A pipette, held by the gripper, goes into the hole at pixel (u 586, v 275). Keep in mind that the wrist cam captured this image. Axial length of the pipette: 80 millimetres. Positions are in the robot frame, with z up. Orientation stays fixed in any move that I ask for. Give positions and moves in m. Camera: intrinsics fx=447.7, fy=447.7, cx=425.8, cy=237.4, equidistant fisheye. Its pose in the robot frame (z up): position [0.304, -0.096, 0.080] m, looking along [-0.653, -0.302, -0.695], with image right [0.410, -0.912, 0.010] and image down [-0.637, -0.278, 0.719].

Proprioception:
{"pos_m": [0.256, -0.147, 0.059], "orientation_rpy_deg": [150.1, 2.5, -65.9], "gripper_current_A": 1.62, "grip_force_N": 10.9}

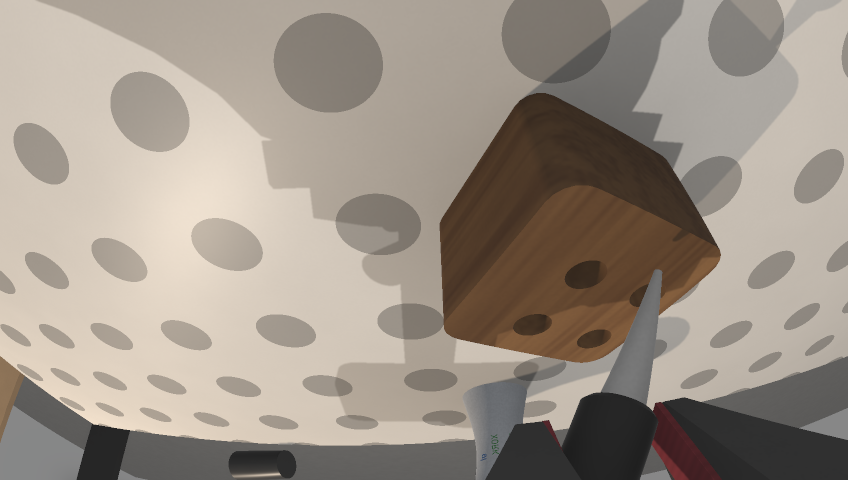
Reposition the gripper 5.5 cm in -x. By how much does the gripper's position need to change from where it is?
[-0.055, 0.000, 0.000]

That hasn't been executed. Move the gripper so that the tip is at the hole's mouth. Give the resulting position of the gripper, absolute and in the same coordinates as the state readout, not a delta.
[0.246, -0.138, 0.054]
